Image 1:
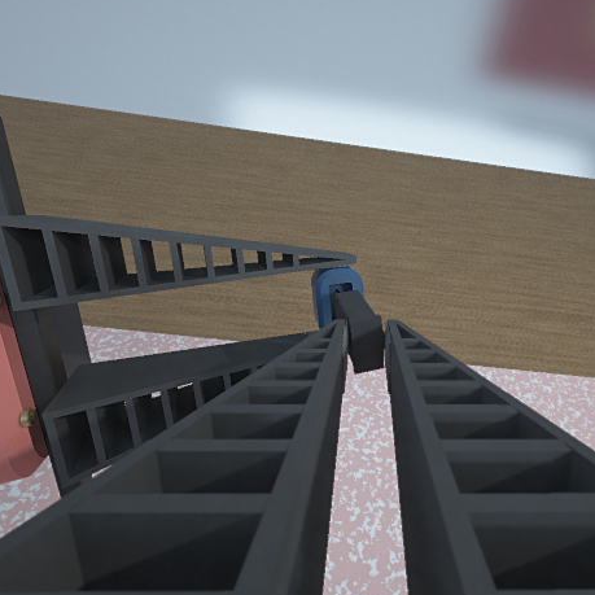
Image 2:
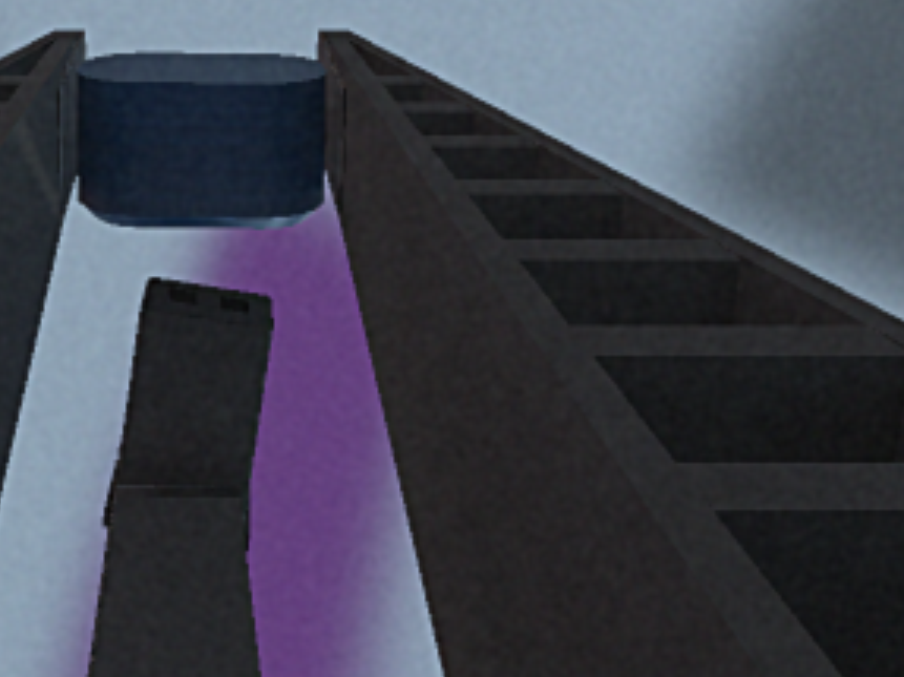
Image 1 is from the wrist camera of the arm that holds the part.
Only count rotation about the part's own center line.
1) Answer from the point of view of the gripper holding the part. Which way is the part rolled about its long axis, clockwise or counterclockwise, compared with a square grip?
counterclockwise

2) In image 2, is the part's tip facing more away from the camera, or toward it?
toward

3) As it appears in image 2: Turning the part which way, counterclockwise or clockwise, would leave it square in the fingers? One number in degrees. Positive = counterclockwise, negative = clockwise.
4
